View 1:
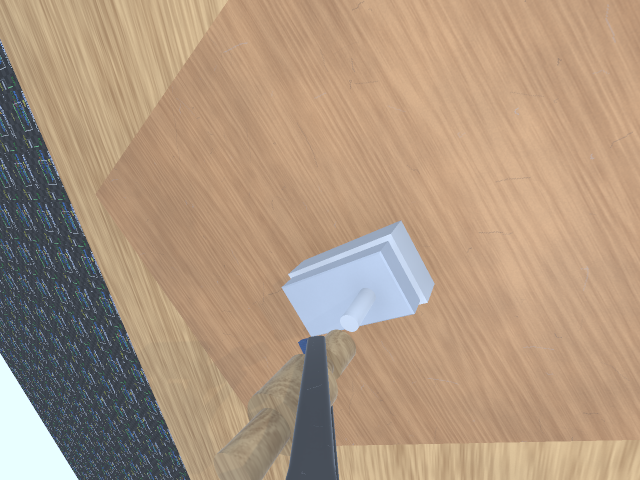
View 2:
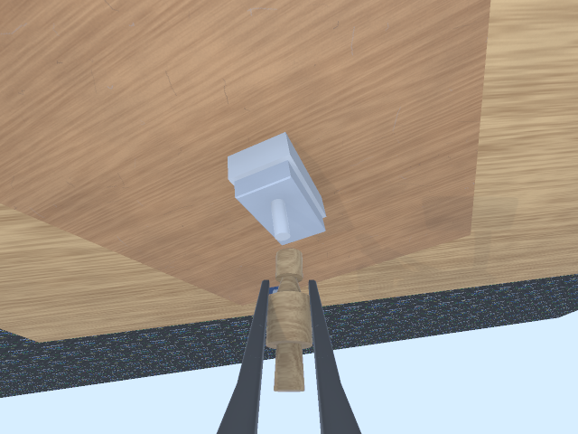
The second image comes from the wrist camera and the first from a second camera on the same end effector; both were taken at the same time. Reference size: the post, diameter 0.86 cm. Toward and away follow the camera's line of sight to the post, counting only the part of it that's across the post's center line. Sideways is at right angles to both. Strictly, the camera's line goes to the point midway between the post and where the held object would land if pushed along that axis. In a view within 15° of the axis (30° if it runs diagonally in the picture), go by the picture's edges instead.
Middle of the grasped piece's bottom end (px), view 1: (340, 344)
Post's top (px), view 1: (349, 323)
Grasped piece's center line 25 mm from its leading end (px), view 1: (309, 382)
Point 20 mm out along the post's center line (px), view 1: (329, 354)
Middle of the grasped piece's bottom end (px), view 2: (289, 254)
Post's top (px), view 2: (282, 236)
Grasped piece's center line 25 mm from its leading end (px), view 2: (289, 300)
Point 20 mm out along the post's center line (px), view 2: (287, 269)
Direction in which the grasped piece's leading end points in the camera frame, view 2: [0.00, -0.83, 0.56]
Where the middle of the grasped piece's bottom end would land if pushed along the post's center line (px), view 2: (286, 235)
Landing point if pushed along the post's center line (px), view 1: (351, 327)

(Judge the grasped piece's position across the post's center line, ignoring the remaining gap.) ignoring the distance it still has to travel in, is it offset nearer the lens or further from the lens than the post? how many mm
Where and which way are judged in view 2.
nearer the lens, 1 mm

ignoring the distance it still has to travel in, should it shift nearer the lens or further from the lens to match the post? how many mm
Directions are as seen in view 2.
further from the lens, 1 mm

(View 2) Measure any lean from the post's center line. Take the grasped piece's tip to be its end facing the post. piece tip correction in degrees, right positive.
-8

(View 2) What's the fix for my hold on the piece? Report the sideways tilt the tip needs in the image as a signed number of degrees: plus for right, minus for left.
-8°

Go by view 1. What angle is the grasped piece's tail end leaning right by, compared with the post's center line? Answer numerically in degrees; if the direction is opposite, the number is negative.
-5
